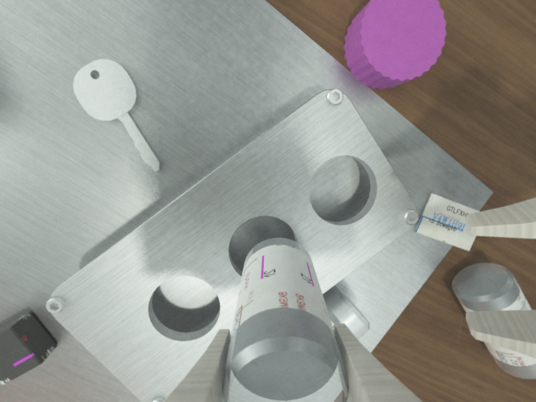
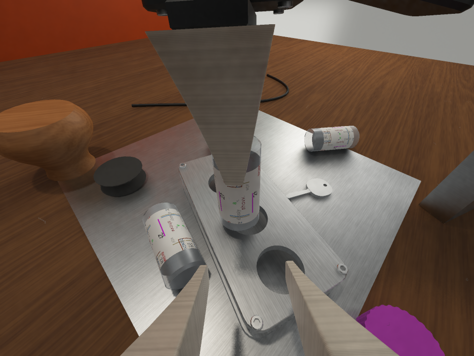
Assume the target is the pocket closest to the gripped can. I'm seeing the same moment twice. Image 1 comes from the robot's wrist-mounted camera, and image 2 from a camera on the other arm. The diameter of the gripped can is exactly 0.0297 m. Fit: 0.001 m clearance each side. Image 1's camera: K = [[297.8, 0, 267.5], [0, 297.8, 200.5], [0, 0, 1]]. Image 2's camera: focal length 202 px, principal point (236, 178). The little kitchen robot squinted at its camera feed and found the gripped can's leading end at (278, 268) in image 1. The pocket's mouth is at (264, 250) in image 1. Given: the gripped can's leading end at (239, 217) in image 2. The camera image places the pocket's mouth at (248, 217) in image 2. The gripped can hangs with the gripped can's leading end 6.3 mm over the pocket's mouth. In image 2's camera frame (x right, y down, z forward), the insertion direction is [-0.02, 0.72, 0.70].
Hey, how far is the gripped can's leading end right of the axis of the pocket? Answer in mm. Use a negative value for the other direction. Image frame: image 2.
-6.6
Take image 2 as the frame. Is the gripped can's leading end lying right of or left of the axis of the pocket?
Left
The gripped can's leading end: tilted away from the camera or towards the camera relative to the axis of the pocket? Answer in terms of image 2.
Towards
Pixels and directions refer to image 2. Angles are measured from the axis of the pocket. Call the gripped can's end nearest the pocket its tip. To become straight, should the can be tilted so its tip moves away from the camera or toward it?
It should be tilted so its tip moves away from the camera.
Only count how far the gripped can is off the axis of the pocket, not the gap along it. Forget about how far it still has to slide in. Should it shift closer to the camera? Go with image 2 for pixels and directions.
No
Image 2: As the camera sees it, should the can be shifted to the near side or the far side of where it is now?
the far side
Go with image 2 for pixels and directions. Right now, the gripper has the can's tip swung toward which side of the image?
Right
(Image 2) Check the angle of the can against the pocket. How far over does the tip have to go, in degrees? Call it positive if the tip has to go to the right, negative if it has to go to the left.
-4°
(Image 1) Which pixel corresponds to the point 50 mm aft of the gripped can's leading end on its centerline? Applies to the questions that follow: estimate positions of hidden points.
(283, 354)
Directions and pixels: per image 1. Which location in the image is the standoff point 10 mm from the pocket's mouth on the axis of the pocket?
(266, 258)
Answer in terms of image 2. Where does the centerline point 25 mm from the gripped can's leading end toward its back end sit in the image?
(238, 192)
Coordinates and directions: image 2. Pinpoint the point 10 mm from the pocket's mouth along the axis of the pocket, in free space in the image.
(248, 209)
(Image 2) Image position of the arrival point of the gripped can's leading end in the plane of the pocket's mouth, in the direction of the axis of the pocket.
(239, 221)
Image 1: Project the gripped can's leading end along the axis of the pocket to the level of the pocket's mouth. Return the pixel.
(276, 262)
